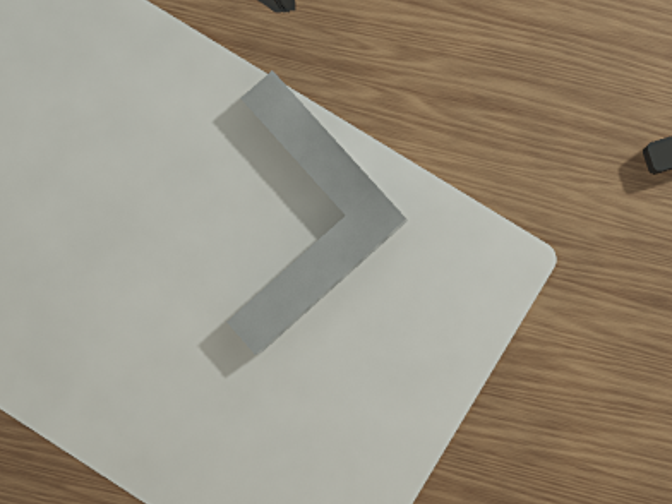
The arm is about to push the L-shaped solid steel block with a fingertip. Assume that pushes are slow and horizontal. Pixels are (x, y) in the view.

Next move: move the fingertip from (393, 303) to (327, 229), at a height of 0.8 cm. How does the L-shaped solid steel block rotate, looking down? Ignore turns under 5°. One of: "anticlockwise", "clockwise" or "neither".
neither
